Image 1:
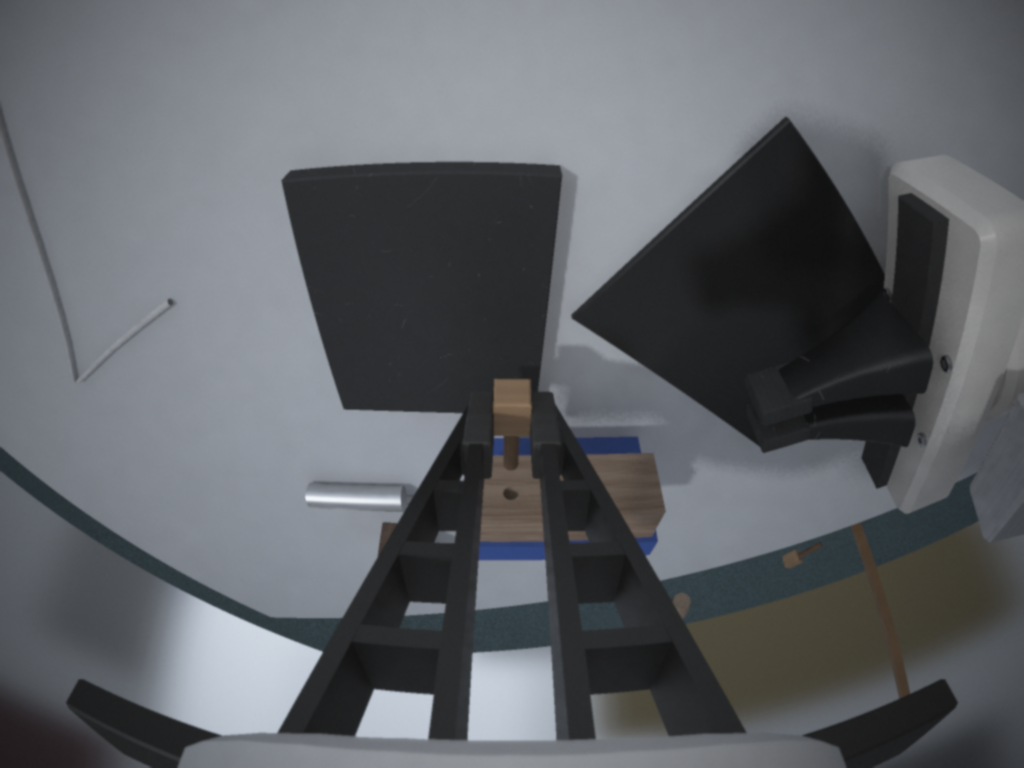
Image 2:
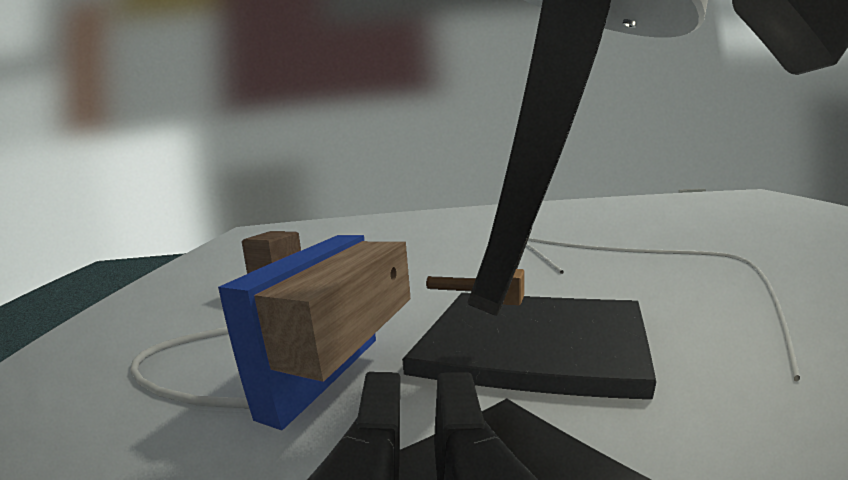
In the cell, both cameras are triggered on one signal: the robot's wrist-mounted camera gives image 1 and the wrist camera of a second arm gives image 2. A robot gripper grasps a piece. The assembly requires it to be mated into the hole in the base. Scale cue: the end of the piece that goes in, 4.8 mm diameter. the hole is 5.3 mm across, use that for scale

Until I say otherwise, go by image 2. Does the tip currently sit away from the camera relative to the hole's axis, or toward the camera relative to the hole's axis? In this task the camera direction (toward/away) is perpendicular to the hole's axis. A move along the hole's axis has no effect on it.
Away

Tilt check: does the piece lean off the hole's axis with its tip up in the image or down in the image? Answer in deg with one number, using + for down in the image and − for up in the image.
0
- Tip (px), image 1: (510,464)
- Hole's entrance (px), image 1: (510,493)
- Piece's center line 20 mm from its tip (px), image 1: (511,425)
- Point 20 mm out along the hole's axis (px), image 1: (510,460)
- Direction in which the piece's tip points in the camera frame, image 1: [-0.01, 0.69, 0.73]
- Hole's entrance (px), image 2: (393,274)
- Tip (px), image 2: (428,282)
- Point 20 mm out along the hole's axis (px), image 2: (443,276)
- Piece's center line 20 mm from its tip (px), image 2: (481,285)
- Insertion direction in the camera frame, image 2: [-0.93, -0.01, 0.37]
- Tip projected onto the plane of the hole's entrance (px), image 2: (394,280)
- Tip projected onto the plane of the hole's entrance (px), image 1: (510,486)
